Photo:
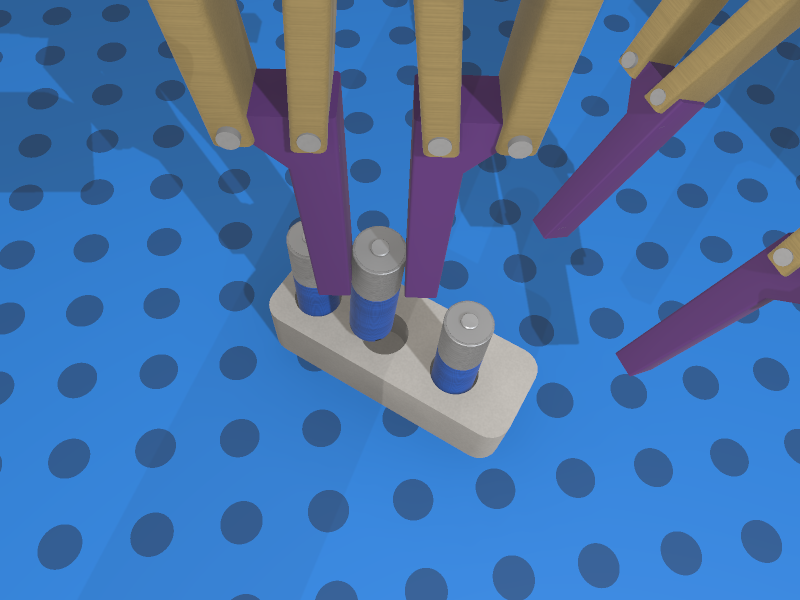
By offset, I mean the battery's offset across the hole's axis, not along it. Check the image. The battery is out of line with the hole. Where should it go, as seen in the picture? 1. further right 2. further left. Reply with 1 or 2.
1
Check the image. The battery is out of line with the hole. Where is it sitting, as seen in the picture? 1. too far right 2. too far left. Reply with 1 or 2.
2
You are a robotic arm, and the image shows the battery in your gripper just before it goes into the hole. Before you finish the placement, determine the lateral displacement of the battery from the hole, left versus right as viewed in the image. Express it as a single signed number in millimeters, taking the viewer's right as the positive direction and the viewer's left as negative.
-4.6 mm
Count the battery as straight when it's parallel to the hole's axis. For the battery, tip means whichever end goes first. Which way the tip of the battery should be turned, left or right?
It should be turned to the right.
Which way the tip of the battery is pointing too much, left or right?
It points too much to the left.
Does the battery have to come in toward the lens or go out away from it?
in
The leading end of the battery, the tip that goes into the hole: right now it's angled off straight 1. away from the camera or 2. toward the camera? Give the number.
1
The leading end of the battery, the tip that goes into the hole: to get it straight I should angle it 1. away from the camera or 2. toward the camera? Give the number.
2
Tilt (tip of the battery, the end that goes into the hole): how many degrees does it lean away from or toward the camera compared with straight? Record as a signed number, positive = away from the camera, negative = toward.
5°
